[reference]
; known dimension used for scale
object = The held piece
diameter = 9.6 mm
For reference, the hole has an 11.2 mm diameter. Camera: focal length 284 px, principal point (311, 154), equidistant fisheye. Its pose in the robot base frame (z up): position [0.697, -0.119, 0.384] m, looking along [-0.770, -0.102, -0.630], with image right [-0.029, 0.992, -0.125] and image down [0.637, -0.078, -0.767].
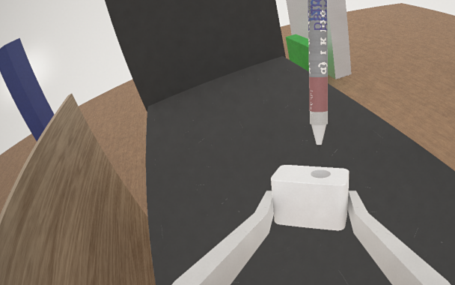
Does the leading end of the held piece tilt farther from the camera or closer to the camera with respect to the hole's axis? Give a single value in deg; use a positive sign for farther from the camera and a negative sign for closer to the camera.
0
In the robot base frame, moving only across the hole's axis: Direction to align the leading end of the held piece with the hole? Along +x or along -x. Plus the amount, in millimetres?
4.4 mm +x
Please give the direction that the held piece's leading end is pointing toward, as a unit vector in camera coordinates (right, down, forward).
[0.01, 0.94, 0.33]
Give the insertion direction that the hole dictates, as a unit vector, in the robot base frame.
[0.34, -0.09, -0.94]
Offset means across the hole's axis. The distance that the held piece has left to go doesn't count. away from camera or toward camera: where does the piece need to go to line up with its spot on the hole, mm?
toward camera, 4.7 mm
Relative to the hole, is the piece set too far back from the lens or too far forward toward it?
Too far back from the lens, 4.7 mm.
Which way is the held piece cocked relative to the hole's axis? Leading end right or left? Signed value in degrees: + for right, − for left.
0
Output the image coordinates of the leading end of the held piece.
(319, 150)
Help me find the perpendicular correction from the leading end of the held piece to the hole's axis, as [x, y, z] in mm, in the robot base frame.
[4.4, 1.0, 1.5]
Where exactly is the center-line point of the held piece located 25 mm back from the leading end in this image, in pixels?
(318, 105)
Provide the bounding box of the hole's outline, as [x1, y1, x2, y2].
[310, 169, 330, 178]
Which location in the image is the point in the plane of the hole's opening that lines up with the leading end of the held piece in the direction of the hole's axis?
(319, 170)
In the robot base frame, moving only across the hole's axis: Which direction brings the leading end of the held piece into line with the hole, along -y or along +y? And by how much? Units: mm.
1.0 mm +y
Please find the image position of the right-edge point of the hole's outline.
(330, 173)
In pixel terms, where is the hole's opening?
(320, 173)
